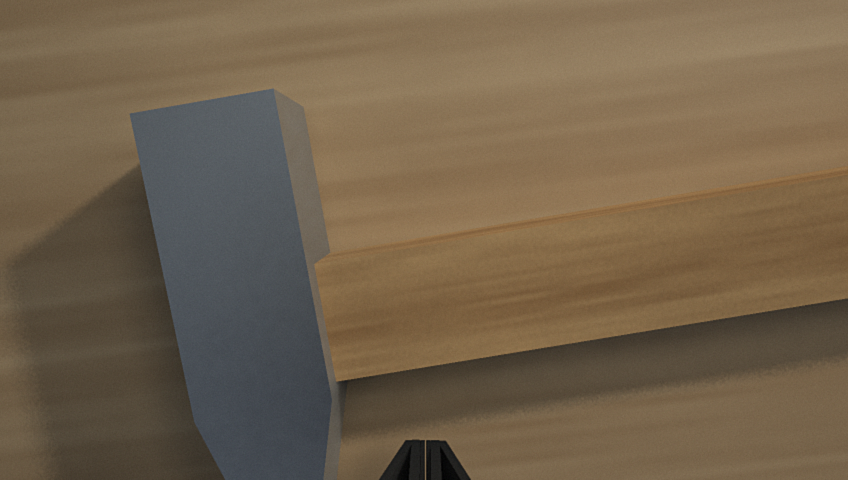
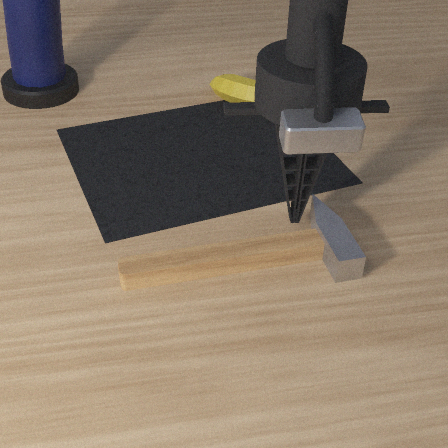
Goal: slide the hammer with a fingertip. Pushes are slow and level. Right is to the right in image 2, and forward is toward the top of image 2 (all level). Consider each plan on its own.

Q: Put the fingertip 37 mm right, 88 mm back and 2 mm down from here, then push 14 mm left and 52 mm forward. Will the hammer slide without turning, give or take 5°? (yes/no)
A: yes

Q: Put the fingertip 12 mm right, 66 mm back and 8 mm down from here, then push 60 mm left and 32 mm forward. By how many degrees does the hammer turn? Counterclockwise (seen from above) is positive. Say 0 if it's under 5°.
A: -19

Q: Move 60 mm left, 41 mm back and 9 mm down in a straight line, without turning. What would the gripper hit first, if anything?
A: The hammer
